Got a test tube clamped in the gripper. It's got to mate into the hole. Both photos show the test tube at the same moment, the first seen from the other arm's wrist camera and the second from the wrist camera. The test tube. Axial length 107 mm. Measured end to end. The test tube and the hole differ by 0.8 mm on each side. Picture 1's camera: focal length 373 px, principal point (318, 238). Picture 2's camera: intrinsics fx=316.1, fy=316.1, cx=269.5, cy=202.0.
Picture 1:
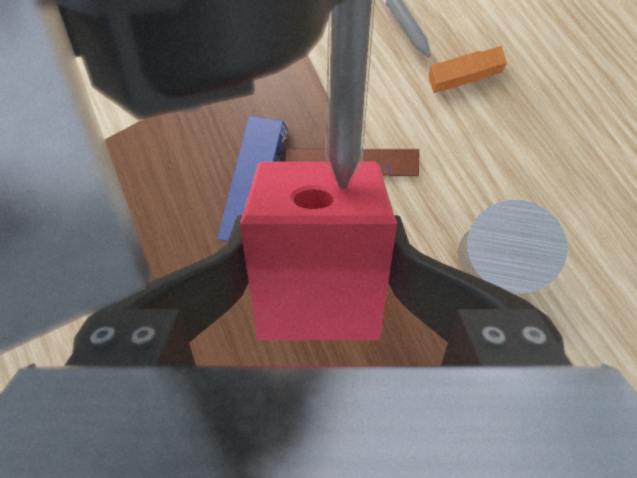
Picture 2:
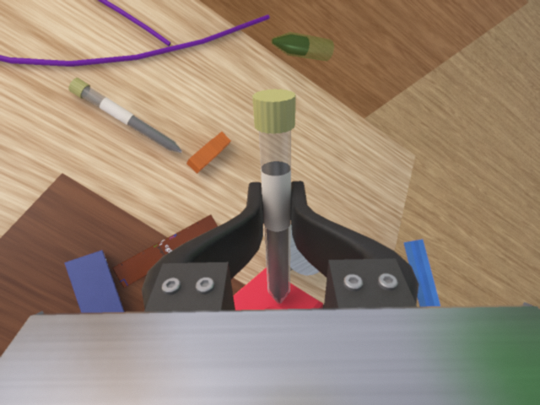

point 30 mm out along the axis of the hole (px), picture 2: (271, 278)
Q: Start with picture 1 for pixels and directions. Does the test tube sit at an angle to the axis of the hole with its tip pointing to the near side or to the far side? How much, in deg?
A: far side, 0.2 deg
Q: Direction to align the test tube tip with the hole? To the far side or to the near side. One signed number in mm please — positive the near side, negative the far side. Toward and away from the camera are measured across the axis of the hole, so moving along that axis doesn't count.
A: 5
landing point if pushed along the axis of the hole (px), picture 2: (279, 301)
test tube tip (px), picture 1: (342, 189)
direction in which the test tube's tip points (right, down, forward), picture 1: [0.00, 0.80, 0.60]
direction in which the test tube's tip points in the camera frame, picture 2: [0.03, 0.82, 0.57]
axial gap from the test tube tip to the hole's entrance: 0 mm
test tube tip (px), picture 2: (279, 301)
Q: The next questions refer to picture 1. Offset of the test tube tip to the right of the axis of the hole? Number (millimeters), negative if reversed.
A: 9
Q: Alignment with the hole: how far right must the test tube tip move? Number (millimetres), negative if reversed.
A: -9
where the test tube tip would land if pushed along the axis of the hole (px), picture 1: (342, 189)
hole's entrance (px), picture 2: (273, 318)
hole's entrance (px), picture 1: (313, 196)
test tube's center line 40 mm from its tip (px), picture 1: (349, 56)
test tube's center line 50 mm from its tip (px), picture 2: (277, 228)
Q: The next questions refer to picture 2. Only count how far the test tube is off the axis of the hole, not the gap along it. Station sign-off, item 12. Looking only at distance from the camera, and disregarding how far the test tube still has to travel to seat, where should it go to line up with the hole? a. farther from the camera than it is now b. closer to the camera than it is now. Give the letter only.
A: b
